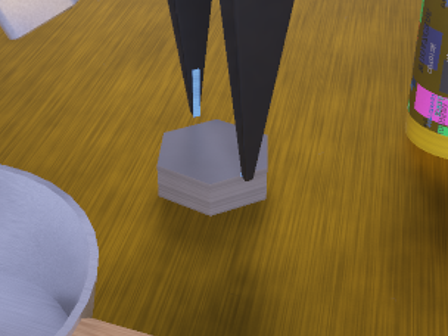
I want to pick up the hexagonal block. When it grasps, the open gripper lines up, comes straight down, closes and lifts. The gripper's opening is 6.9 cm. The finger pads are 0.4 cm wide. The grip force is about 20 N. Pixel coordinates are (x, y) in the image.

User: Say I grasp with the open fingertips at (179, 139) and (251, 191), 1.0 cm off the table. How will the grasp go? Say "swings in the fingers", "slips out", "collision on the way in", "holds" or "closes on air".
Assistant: holds
